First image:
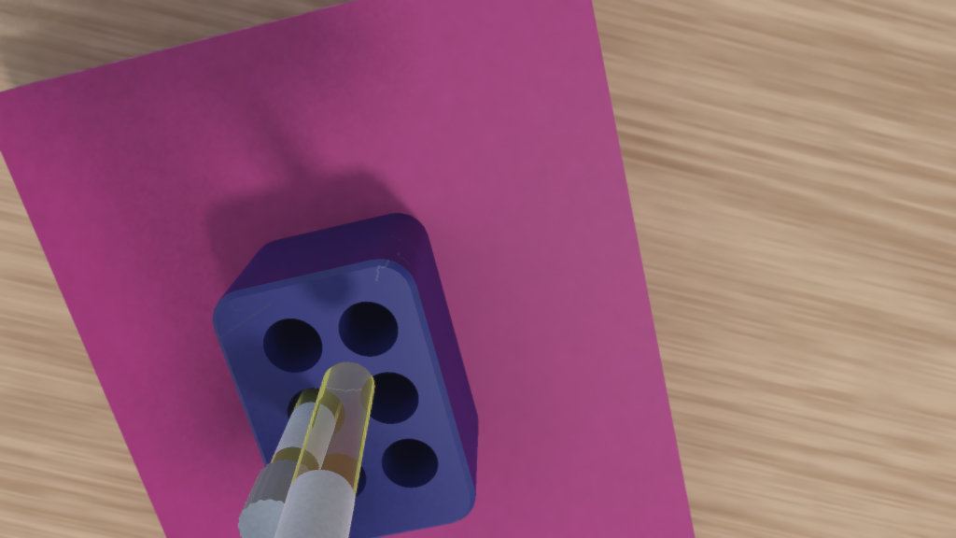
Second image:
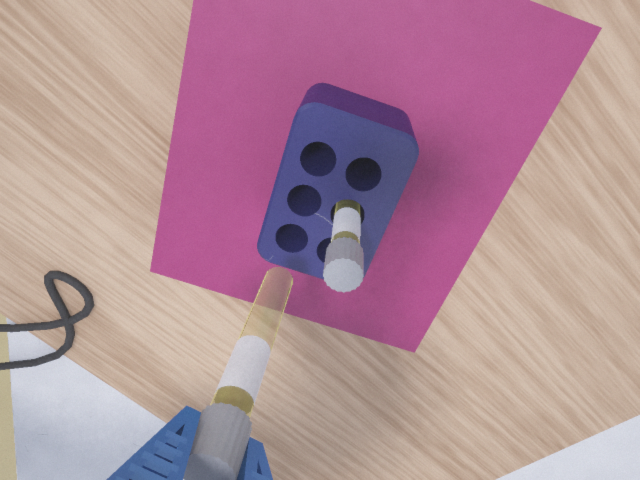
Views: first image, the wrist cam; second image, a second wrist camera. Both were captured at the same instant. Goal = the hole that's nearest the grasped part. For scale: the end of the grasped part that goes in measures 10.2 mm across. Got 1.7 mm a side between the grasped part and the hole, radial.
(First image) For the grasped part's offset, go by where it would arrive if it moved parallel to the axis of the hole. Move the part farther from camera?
Yes
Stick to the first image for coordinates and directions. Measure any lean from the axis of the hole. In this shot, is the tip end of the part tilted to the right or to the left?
It's tilted to the left.
